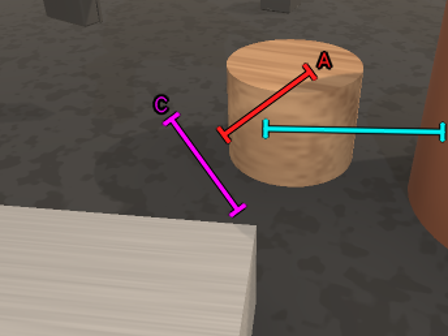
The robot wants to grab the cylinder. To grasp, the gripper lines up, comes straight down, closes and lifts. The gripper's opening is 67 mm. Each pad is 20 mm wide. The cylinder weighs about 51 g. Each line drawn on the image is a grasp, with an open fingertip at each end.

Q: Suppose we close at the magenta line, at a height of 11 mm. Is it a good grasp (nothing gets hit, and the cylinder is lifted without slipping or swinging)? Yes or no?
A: No
